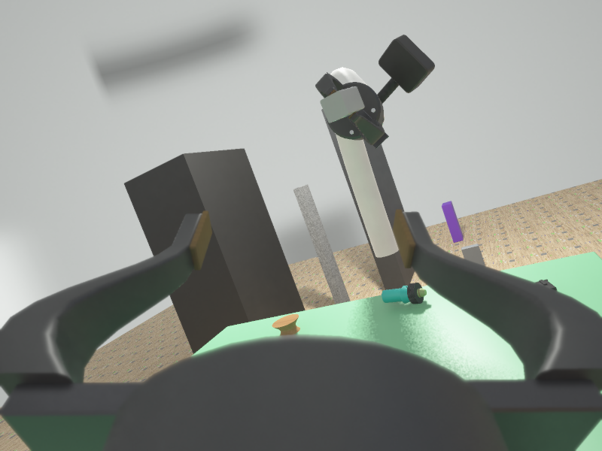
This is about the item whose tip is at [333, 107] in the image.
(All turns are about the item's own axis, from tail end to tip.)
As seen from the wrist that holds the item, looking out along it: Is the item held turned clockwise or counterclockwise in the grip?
counterclockwise
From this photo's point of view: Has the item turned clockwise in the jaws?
yes
